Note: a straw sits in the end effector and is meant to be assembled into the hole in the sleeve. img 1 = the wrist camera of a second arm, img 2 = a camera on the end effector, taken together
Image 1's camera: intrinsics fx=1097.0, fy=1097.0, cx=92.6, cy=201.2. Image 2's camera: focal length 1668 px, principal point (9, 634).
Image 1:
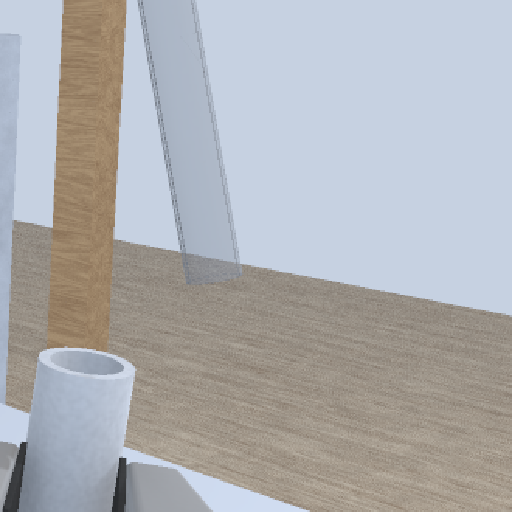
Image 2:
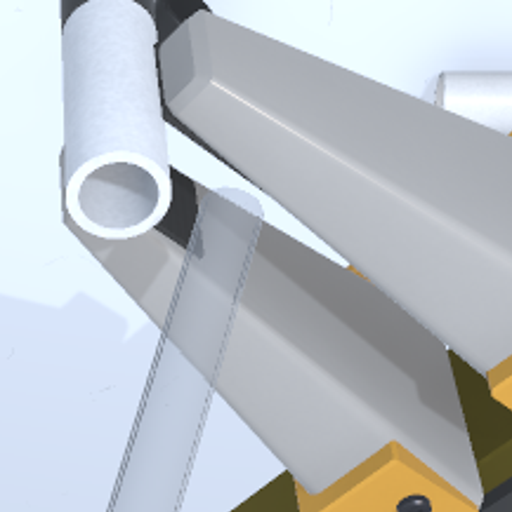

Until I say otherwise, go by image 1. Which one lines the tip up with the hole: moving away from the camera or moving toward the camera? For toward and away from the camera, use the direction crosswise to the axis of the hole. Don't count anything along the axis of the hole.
away

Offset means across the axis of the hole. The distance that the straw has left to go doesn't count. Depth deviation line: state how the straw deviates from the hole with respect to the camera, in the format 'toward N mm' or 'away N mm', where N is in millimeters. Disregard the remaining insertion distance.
toward 3 mm

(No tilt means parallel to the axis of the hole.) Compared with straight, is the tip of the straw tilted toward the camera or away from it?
The tip is tilted 4.8° toward the camera.
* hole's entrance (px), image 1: (87, 362)
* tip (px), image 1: (214, 278)
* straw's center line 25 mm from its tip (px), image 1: (176, 61)
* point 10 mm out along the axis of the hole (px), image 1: (99, 281)
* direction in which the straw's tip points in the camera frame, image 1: [0.17, 0.98, 0.04]
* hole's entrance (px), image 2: (118, 196)
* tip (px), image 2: (232, 210)
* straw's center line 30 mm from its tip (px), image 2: (162, 446)
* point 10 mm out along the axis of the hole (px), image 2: (122, 253)
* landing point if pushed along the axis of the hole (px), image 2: (222, 134)
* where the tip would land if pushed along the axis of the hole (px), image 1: (196, 387)
